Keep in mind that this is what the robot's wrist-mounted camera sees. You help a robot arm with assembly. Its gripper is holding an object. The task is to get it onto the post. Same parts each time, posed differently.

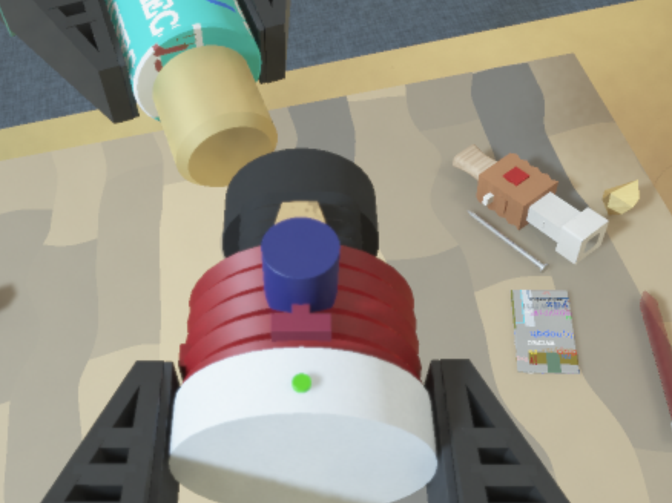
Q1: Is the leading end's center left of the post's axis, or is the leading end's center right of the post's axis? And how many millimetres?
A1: right, 9.5 mm
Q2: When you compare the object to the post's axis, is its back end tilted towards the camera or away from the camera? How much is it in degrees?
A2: towards, 11 deg
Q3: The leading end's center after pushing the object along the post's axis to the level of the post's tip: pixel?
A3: (273, 142)

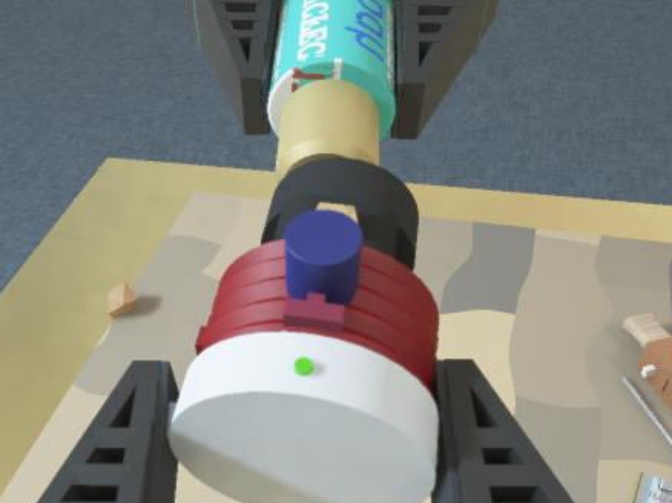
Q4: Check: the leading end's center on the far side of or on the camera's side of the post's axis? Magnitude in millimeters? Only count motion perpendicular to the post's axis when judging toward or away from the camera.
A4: camera's side, 2.7 mm
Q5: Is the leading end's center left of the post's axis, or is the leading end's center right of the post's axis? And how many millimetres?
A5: right, 3.9 mm
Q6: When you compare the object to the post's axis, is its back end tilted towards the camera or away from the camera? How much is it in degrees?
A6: towards, 3 deg
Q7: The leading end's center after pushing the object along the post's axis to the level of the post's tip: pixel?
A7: (345, 176)

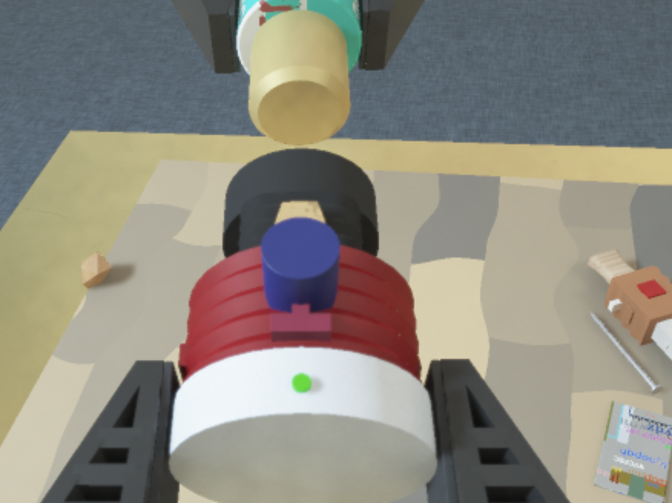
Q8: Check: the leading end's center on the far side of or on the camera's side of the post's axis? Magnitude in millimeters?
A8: 0.0 mm
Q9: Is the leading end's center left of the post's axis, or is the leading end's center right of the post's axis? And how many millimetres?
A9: 0.0 mm
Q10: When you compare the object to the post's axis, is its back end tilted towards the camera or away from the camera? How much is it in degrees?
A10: 0 deg
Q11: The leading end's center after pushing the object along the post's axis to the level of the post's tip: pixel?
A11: (299, 114)

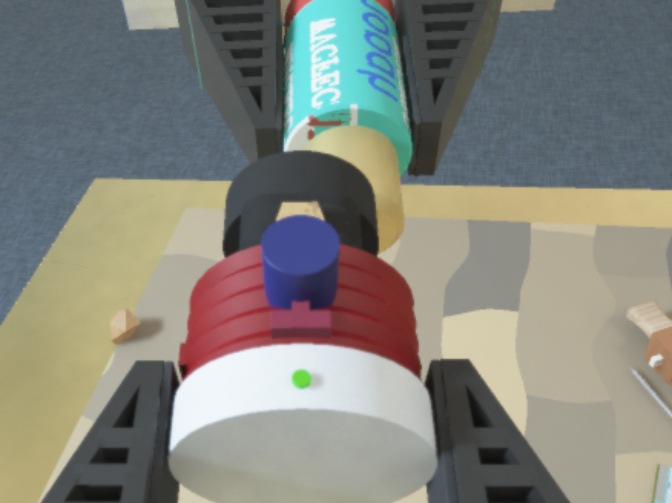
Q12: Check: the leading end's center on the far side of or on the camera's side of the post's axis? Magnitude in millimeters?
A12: camera's side, 10.7 mm
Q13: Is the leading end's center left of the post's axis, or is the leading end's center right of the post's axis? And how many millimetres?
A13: left, 10.2 mm
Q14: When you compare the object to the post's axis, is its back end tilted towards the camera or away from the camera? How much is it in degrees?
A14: 0 deg
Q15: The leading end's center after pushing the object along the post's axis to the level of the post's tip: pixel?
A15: (300, 200)

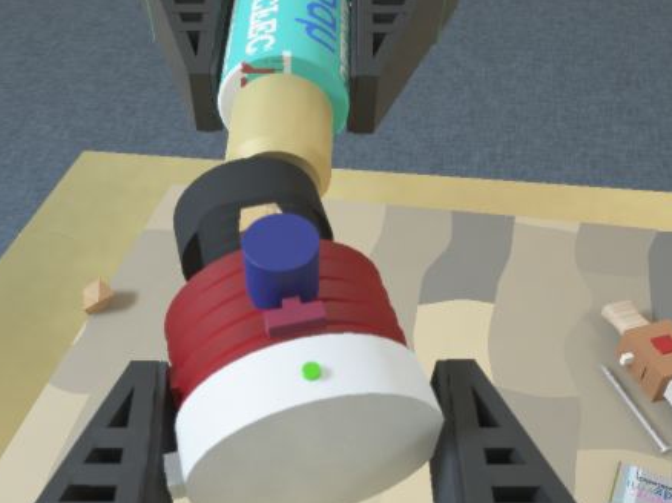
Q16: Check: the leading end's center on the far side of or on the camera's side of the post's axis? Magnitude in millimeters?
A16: far side, 0.7 mm
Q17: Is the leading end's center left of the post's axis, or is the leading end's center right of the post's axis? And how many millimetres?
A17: left, 5.3 mm
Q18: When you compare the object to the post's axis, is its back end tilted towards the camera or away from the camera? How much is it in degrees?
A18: towards, 4 deg
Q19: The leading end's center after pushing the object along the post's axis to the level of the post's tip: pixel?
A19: (250, 183)

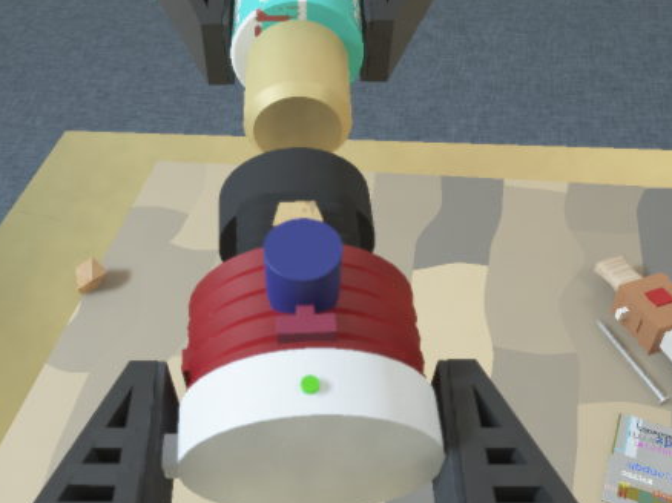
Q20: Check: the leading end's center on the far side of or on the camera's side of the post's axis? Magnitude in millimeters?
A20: far side, 4.3 mm
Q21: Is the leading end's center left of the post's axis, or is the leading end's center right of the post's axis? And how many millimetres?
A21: left, 0.8 mm
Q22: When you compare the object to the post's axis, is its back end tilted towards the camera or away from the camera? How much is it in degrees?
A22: 0 deg
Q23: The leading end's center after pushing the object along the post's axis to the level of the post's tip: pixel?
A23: (293, 147)

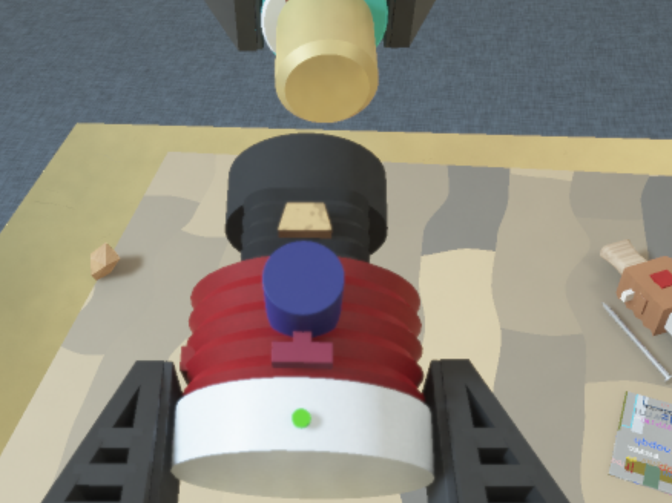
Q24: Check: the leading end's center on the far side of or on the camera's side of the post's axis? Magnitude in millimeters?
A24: camera's side, 3.3 mm
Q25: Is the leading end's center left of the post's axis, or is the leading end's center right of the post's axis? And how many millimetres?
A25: left, 4.4 mm
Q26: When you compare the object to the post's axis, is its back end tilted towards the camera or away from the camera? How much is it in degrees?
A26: away, 10 deg
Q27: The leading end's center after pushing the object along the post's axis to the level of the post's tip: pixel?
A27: (305, 77)
